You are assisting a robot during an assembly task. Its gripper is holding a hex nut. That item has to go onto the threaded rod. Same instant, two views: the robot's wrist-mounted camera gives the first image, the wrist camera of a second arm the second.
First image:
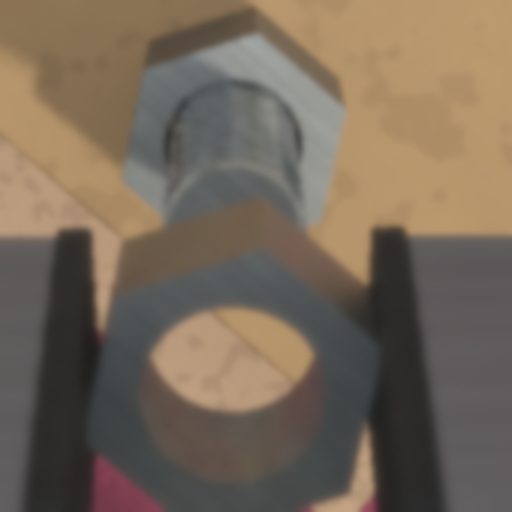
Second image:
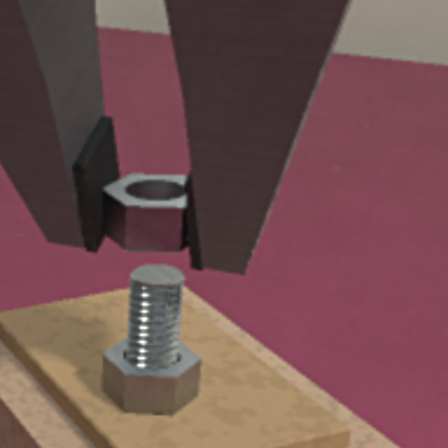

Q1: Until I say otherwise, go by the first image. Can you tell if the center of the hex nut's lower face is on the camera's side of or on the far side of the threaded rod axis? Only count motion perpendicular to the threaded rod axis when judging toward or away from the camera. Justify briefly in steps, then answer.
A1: The first image: leading end at (232, 330), threaded rod at (234, 230)
The second image: leading end at (153, 235), threaded rod at (157, 274)
Let g be the gap along the axis, d the offset away from the first image's camera, and s the offset to the right in the first image
s ≈ -0.2 mm
In the first image it looks 4.9 mm out along the axis: 0.38 g + 0.93 d = 4.9
In the second image it looks 5.4 mm out along the axis: 0.91 g - 0.38 d - 0.12 s = 5.4
Solving: g = 6.9 mm, d = 2.4 mm
=> far side
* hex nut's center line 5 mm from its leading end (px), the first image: (232, 377)
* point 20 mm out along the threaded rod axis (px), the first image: (236, 412)
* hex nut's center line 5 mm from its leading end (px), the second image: (155, 202)
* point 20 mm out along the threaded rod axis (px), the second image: (165, 141)
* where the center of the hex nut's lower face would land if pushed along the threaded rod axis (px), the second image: (150, 280)
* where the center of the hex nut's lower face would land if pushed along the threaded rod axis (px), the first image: (231, 273)

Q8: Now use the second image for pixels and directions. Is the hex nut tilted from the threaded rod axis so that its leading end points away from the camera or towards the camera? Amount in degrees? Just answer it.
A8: 0°
